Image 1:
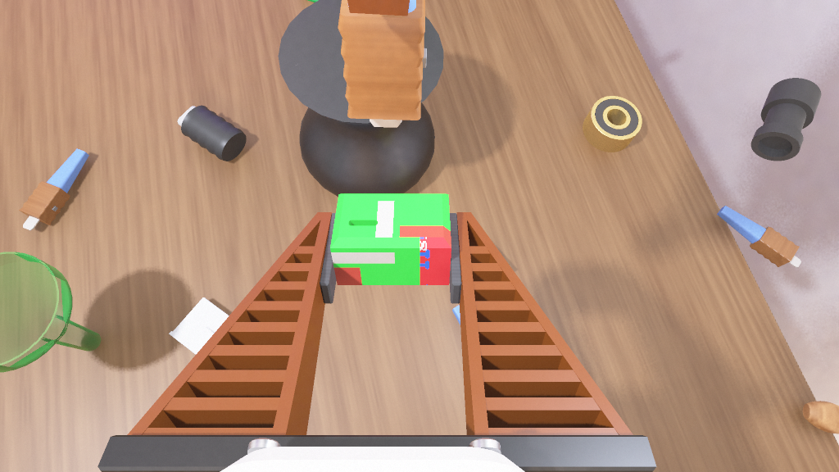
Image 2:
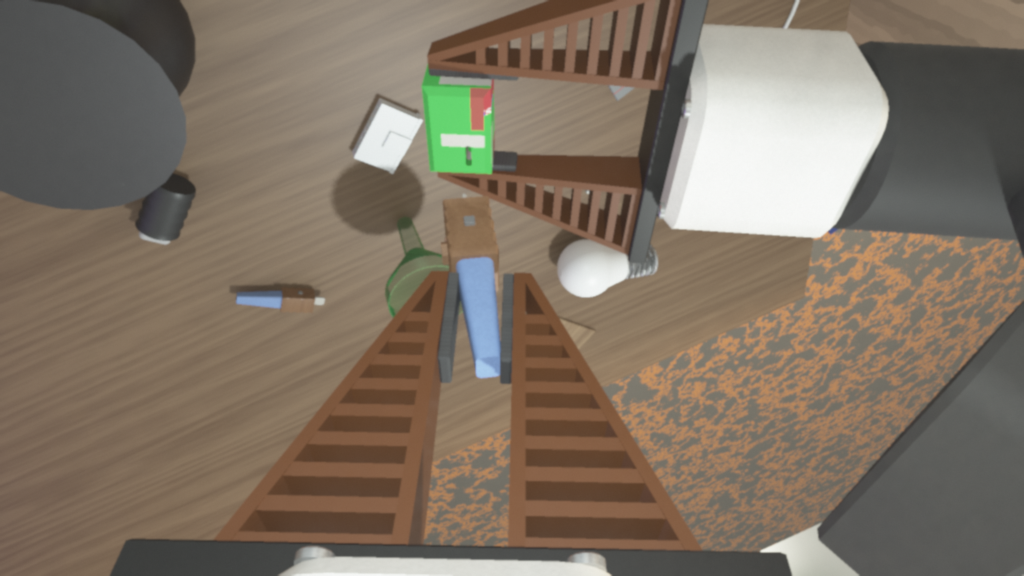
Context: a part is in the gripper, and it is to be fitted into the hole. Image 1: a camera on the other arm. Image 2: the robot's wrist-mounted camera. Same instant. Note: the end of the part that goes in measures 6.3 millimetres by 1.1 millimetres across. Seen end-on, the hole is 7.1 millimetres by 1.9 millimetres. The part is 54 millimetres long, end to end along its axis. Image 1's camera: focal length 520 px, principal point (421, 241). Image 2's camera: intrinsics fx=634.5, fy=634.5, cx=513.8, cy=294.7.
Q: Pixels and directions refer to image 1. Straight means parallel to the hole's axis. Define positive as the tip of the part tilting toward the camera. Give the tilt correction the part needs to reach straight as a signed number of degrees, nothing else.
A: 10.9
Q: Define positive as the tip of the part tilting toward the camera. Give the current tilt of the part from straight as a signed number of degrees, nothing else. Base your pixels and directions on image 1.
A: -10.9
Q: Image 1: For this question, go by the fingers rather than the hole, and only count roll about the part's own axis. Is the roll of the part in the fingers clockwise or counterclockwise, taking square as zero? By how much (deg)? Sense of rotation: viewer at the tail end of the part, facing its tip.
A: Counterclockwise, 0.1 degrees
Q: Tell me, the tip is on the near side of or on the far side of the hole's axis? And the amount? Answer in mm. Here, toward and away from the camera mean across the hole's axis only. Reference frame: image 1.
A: Near side, 3 mm
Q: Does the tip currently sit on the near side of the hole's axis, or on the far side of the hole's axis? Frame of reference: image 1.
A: Near side
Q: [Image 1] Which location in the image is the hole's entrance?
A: (363, 222)
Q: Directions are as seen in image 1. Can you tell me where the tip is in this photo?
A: (385, 125)
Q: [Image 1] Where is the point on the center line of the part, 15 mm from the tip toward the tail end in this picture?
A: (384, 63)
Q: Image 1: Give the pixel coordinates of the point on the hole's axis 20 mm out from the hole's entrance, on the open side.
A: (355, 157)
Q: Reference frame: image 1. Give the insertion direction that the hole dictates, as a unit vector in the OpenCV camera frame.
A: [0.00, 0.68, 0.74]
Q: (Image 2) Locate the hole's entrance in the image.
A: (468, 156)
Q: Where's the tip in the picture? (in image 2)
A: (464, 201)
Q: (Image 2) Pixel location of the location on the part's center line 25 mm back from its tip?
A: (474, 266)
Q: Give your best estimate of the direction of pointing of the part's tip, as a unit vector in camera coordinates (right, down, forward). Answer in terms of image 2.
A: [-0.14, -0.71, 0.69]
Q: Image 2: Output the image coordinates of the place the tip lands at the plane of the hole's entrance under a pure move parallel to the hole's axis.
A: (474, 136)
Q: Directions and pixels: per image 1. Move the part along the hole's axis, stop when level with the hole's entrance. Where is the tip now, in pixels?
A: (391, 228)
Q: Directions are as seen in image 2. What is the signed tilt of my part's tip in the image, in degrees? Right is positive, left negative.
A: -10.2°
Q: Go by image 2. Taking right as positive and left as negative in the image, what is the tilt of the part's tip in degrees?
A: -10.2°
